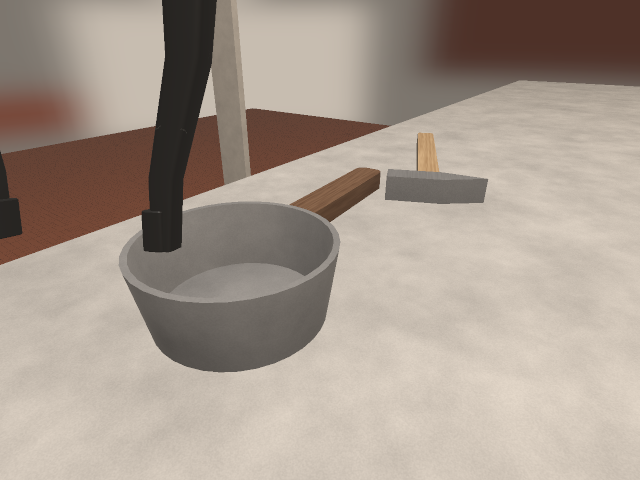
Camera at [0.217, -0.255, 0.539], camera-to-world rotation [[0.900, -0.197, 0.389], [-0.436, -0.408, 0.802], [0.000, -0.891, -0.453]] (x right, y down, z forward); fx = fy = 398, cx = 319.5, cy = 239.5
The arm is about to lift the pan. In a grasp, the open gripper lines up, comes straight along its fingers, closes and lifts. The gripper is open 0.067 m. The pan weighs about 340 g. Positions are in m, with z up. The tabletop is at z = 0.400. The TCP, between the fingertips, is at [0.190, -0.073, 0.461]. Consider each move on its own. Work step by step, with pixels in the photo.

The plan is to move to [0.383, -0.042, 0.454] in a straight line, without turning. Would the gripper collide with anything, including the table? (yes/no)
Path of the gripper's tip: [79, 242] to [402, 176]
Height above the table: 0.061 m to 0.054 m
Nothing is in the way.
Answer: no

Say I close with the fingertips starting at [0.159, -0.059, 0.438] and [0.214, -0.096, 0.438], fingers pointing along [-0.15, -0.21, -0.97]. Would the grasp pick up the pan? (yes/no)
Open fingertips: [16, 286] and [154, 299]
Their height above the table: 0.038 m
Way in: a finger hits the pan at [153, 289].
Answer: no

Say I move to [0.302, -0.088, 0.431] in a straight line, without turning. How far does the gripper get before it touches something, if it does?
Path of the gripper's tip: [79, 242] to [326, 260]
Height above the table: 0.061 m to 0.031 m
After 0.067 m, a finger hits the pan at [324, 261].
Answer: About 0.067 m

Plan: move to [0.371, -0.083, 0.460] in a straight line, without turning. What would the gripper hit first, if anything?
Path of the gripper's tip: [79, 242] to [428, 189]
Height above the table: 0.061 m to 0.060 m
Nothing is in the way.
Answer: Nothing
